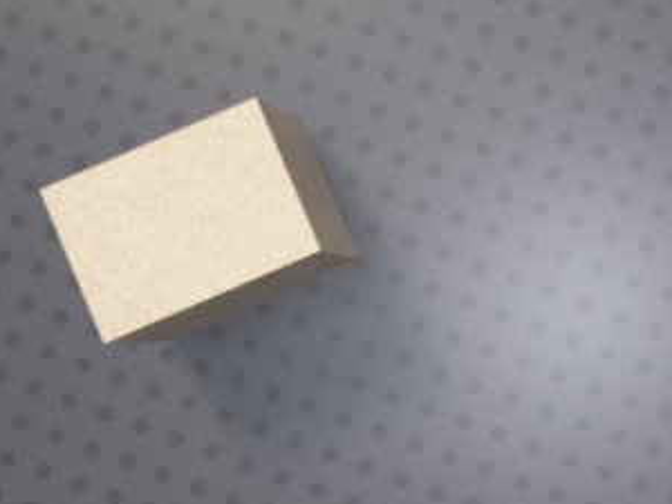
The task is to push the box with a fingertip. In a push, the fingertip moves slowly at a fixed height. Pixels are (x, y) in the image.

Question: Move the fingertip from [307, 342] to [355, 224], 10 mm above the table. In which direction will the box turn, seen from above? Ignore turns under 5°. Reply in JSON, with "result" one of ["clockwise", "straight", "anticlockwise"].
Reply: {"result": "anticlockwise"}
